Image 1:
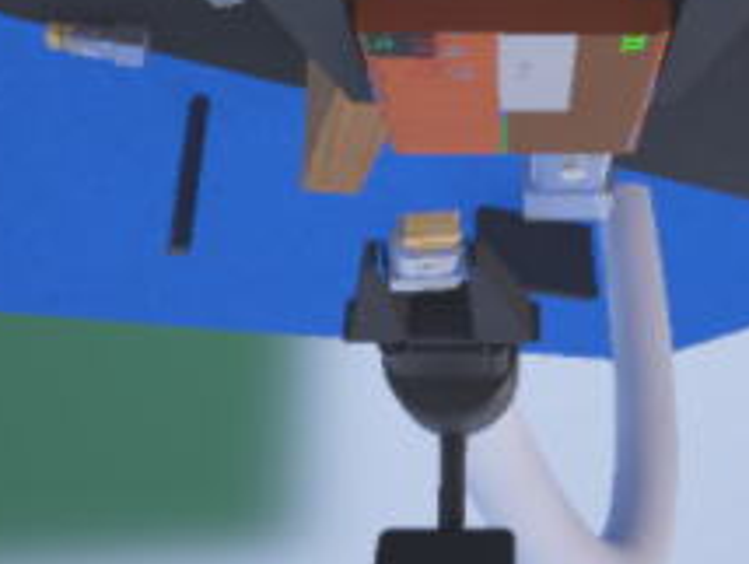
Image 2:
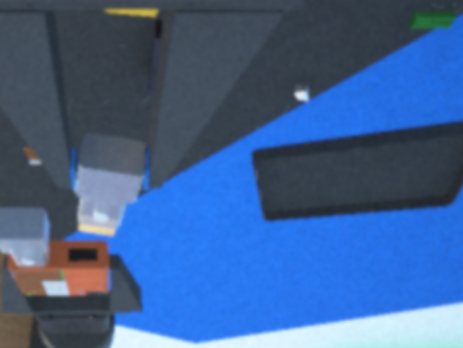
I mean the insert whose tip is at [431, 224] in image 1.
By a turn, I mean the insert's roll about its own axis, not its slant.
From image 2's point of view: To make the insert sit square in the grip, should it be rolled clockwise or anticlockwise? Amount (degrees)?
6° anticlockwise
